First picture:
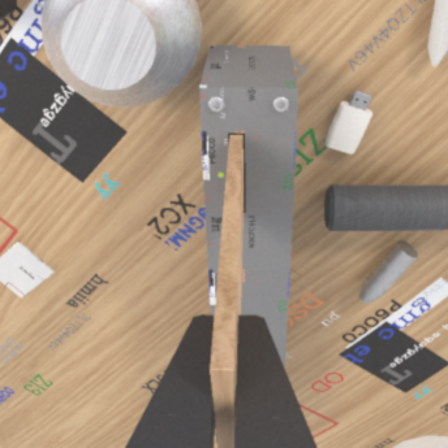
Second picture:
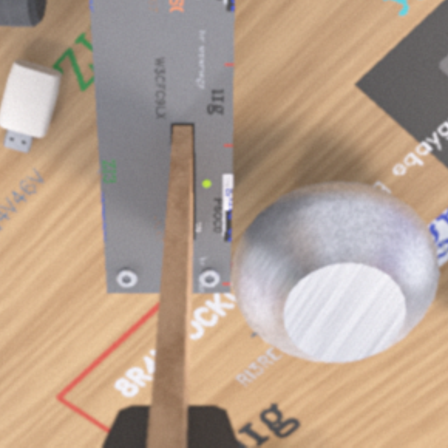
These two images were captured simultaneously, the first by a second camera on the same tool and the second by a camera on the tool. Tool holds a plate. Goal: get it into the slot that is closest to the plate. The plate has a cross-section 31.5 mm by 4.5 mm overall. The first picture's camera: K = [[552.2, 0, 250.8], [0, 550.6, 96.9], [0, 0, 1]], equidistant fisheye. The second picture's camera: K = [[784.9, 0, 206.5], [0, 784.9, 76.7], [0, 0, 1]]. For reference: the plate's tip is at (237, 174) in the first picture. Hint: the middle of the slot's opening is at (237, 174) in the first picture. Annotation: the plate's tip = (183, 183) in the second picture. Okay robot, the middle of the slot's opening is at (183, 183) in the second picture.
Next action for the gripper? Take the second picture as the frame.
It's lined up and straight, so push it straight in.
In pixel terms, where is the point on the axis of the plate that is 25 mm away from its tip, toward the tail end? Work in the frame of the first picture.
(234, 215)
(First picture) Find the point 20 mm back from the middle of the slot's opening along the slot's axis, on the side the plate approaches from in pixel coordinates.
(235, 206)
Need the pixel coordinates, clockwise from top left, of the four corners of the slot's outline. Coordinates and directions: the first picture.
(228, 132), (244, 132), (245, 212), (229, 212)
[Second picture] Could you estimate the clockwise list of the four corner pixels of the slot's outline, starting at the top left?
(170, 122), (194, 122), (195, 239), (172, 239)
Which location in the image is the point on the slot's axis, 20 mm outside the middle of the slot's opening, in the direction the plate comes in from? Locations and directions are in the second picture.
(181, 228)
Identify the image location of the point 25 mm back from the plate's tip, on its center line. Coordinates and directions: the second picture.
(180, 242)
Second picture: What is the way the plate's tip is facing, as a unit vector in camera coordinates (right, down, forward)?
[0.00, -0.38, 0.93]
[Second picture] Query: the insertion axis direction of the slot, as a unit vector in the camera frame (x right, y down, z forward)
[0.00, -0.38, 0.93]
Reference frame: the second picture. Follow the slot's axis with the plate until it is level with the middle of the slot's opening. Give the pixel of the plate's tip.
(183, 183)
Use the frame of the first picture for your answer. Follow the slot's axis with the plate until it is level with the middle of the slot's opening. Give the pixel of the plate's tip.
(237, 174)
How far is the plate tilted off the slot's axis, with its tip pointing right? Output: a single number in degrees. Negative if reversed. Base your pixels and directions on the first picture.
0
